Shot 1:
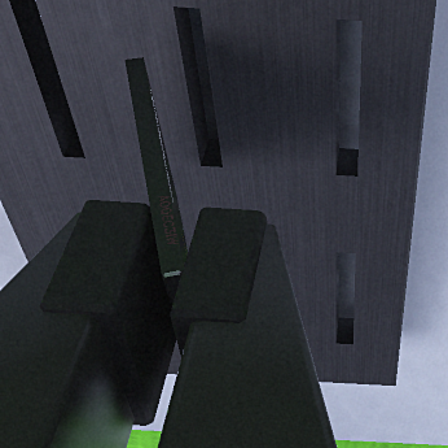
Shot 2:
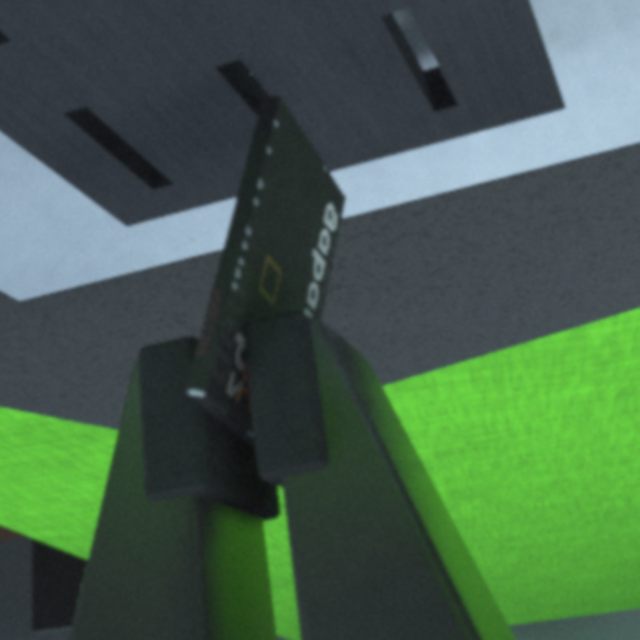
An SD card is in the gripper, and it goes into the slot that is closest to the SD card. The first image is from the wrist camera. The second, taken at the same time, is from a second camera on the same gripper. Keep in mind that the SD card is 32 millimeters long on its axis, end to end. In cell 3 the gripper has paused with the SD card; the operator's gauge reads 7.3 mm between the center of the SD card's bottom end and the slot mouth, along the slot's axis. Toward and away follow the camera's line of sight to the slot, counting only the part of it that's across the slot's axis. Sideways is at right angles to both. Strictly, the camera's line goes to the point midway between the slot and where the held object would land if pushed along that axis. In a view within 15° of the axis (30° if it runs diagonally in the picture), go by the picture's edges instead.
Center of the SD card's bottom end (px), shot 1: x=153, y=133
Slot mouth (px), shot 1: x=200, y=94
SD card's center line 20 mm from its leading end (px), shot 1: x=175, y=253
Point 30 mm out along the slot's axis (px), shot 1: x=144, y=258
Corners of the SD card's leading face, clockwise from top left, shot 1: x=124, y=58, x=143, y=56, x=176, y=194, x=161, y=197
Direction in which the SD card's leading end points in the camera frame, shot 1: [-0.31, -0.79, 0.53]
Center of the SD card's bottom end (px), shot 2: x=307, y=148
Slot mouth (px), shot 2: x=266, y=109
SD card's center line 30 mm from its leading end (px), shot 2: x=246, y=412
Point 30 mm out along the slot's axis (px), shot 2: x=301, y=358
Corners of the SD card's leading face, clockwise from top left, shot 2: x=263, y=94, x=281, y=95, x=346, y=196, x=330, y=194
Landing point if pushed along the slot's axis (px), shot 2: x=298, y=94
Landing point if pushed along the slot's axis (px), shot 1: x=166, y=100
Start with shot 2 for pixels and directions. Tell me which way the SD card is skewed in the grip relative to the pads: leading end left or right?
Right
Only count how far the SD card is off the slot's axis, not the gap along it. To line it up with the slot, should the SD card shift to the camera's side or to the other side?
the other side
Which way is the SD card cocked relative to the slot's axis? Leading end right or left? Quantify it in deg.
Right, 20 degrees
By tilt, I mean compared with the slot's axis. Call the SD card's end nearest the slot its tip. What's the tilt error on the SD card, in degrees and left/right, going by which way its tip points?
20° right
